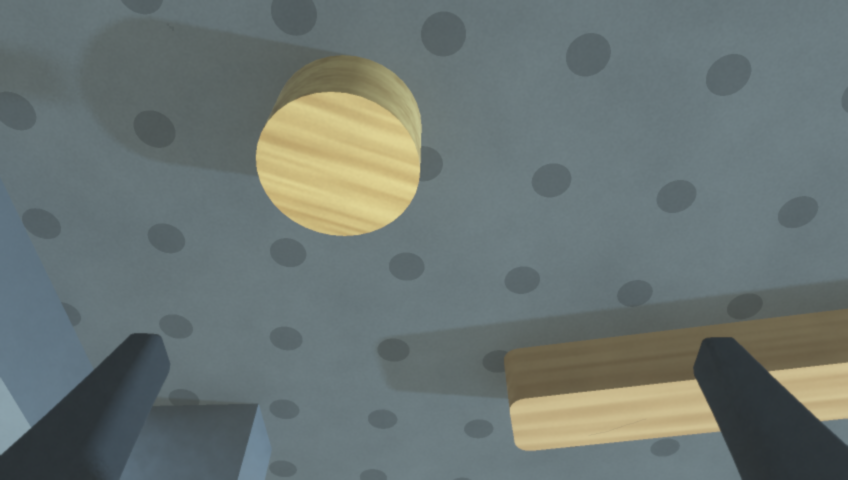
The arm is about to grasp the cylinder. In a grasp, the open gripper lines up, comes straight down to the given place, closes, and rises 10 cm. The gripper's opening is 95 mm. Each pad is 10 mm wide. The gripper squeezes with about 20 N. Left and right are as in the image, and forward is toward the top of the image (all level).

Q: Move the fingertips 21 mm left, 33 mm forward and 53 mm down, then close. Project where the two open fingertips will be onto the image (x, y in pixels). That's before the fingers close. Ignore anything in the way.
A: [112, 63] and [554, 64]

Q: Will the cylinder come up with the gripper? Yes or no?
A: No

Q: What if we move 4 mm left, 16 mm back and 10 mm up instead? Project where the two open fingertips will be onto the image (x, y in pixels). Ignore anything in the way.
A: [149, 453] and [672, 458]

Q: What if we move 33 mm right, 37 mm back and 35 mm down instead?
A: [374, 357] and [747, 360]
